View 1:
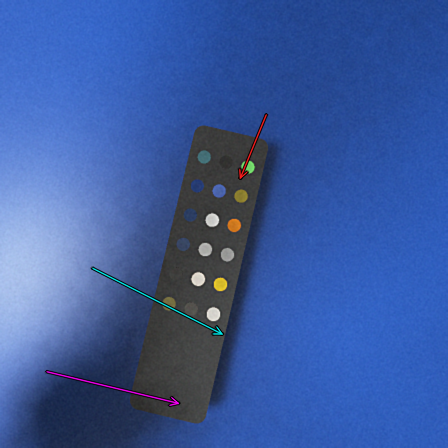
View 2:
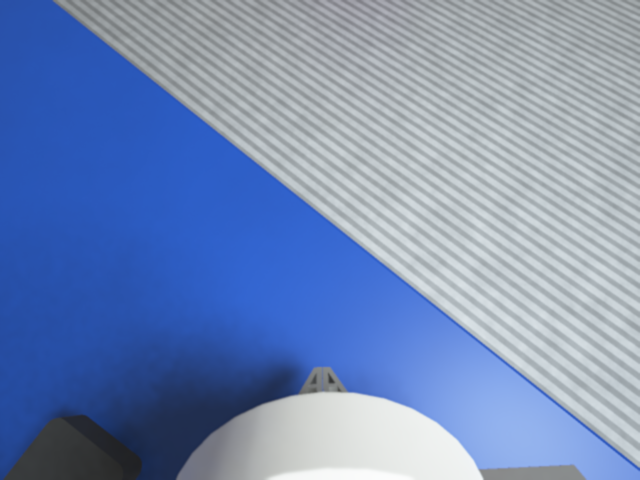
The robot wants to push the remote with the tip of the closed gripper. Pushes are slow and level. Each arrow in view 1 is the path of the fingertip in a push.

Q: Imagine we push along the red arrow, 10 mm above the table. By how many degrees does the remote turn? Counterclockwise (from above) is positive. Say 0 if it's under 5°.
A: 0
